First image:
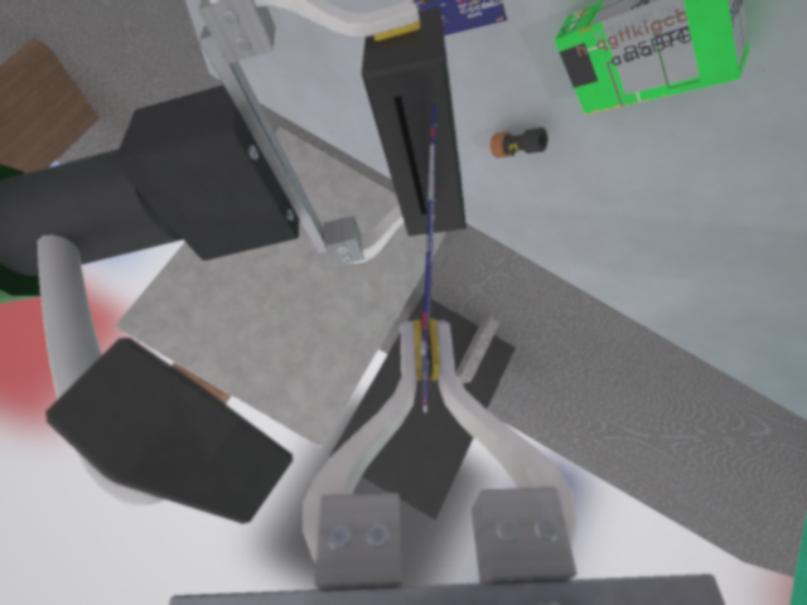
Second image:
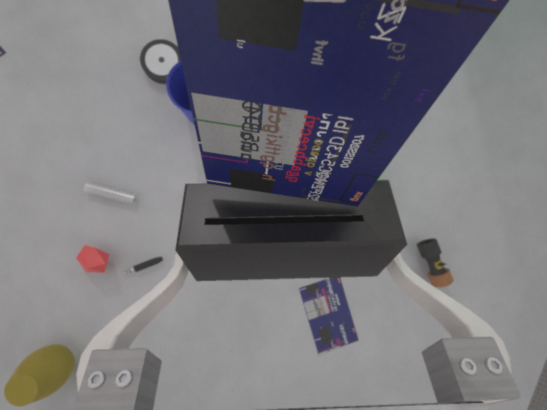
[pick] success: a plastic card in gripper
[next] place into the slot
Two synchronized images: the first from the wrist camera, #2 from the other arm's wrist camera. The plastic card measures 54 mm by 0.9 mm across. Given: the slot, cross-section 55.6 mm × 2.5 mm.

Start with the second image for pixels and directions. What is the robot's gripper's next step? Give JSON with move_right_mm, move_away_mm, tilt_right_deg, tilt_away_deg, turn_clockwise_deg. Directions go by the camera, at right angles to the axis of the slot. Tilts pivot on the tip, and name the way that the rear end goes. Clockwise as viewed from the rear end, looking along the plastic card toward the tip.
{"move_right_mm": 1.4, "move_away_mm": -8.0, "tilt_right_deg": -5, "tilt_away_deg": 4, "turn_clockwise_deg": -9}

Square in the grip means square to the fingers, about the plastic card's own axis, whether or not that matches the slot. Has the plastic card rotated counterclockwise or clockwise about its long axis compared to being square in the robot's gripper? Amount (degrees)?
counterclockwise, 3 deg

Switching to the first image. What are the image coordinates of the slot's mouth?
x=412, y=163

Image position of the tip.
x=433, y=166

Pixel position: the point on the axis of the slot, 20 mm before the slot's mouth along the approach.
x=413, y=200

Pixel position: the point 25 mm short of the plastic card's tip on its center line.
x=431, y=218

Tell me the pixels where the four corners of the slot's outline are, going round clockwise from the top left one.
x=393, y=97, x=401, y=96, x=427, y=214, x=421, y=215

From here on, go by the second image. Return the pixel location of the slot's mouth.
x=284, y=219

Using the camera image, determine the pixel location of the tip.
x=282, y=194

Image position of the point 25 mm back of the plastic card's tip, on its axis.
x=292, y=150

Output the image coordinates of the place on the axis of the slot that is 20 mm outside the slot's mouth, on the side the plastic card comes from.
x=287, y=187

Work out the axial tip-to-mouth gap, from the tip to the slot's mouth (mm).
3.9 mm

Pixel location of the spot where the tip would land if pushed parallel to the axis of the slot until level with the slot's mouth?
x=282, y=200

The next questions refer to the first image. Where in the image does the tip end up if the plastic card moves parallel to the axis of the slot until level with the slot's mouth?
x=433, y=159

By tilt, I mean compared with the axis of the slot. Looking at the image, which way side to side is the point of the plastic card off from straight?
Right

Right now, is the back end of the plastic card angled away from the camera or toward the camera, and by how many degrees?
Away from the camera, 5 degrees
